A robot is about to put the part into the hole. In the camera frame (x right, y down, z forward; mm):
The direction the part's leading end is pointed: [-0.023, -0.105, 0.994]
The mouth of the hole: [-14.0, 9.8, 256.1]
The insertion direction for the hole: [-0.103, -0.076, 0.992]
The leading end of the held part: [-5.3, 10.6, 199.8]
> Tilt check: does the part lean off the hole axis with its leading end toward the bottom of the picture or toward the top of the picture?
up
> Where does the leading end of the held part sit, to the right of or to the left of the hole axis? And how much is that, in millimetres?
3 mm right
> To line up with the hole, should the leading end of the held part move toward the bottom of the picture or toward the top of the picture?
down
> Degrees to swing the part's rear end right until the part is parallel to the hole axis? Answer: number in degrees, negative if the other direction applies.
+4.6
